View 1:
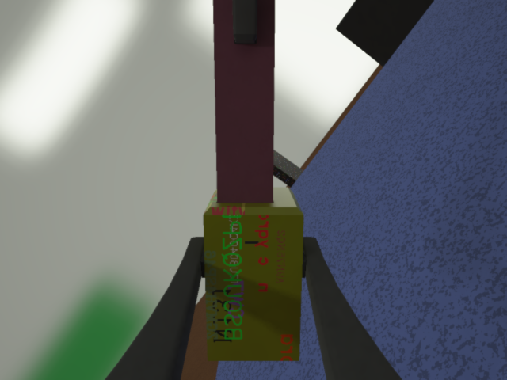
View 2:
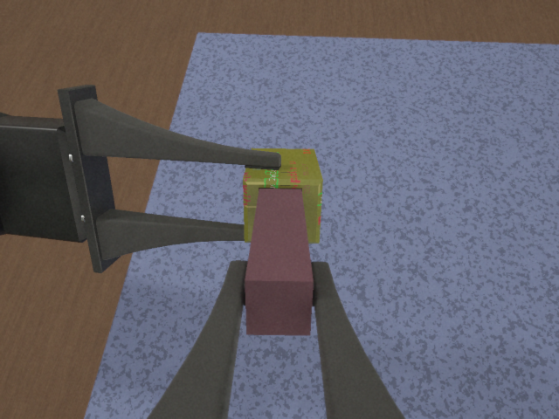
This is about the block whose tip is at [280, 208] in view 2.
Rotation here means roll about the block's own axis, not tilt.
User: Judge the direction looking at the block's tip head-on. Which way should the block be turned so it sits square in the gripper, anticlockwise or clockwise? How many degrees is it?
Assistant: 0°
